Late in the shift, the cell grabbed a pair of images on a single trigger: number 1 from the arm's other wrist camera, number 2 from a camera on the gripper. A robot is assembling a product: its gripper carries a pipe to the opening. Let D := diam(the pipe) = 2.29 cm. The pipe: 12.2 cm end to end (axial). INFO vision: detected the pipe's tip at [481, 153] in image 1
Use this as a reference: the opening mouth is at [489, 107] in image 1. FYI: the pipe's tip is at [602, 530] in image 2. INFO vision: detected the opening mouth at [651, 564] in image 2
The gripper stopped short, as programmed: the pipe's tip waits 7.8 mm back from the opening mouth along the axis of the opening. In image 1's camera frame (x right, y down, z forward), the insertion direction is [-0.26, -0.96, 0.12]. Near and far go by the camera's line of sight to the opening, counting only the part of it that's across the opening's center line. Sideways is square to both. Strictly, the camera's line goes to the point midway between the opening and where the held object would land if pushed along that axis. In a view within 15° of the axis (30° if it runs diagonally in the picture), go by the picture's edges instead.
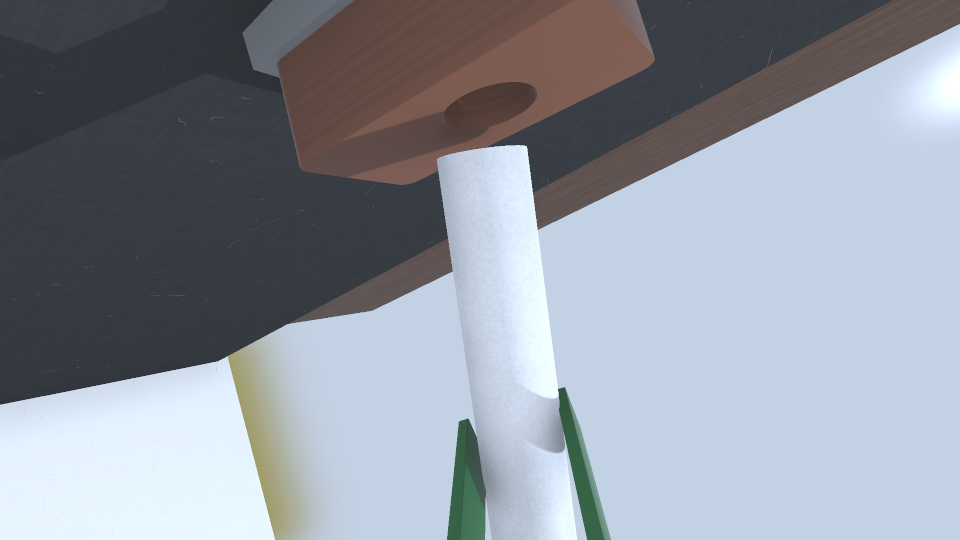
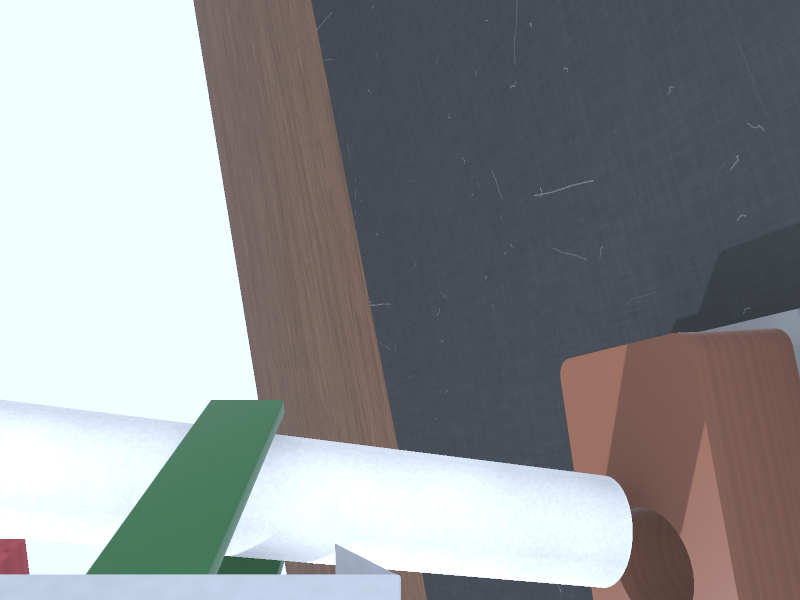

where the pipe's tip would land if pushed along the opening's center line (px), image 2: [630, 525]

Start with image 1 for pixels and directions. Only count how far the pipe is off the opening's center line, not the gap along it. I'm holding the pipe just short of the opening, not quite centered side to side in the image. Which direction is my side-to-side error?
Leftward.
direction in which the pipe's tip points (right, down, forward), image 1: [-0.14, -0.99, -0.10]
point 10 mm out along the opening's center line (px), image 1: [500, 146]
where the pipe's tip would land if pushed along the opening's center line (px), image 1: [473, 124]
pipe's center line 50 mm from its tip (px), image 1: [508, 346]

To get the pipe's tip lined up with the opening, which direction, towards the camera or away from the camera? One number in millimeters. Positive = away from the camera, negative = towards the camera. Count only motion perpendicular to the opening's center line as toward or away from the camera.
-7.5

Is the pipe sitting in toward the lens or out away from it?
out

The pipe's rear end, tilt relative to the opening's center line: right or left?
left

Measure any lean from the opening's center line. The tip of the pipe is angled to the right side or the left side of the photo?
It is angled to the right side.

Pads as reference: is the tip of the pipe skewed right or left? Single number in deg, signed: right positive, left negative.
12.5
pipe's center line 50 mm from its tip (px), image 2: [376, 506]

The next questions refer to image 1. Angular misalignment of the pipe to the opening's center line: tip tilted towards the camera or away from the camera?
towards
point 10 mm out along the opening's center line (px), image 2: [613, 572]
